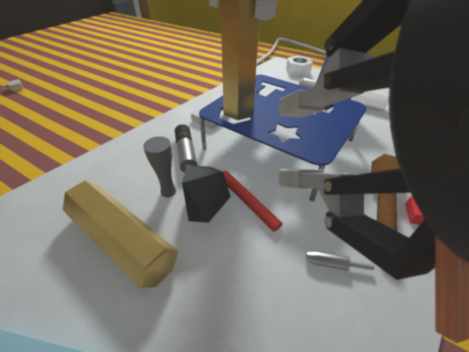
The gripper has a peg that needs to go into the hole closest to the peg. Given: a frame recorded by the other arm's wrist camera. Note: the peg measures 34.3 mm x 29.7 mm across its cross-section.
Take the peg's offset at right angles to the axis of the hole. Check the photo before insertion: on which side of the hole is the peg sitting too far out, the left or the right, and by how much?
The right, 3.9 mm
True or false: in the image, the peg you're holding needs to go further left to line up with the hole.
True
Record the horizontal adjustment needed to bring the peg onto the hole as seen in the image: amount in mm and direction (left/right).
3.9 mm left
